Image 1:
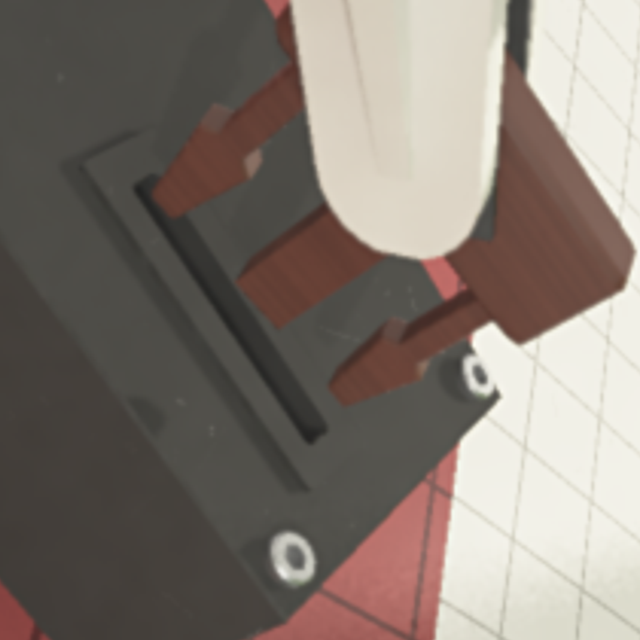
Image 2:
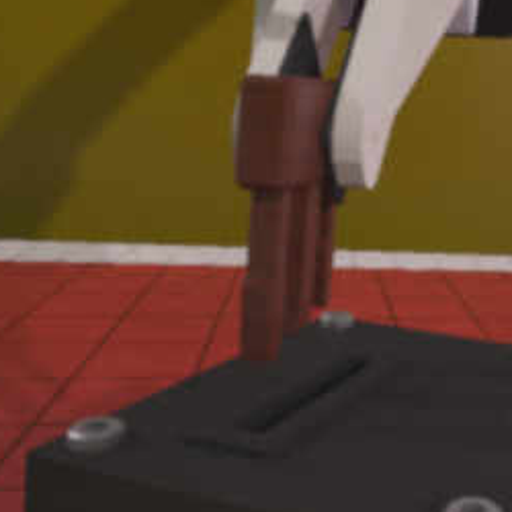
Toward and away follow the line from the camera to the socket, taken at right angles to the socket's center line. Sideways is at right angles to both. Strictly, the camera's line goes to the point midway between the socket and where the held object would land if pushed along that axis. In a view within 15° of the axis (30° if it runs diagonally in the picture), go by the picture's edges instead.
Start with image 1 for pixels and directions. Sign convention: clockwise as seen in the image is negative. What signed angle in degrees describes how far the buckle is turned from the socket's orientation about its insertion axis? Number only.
14.9
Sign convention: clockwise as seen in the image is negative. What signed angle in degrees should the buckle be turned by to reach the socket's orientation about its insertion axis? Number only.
-14.9
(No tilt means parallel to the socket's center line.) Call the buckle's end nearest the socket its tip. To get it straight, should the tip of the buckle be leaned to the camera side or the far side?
Lean it 1.8° to the far side.
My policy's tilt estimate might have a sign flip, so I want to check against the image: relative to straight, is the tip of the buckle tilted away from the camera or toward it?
The tip is tilted toward the camera.
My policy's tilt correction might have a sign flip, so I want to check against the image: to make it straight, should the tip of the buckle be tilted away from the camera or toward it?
The tip should be tilted away from the camera.
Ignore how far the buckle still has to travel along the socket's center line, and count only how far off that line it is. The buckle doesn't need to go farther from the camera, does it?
Yes, it does.
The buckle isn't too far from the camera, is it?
No, it isn't.
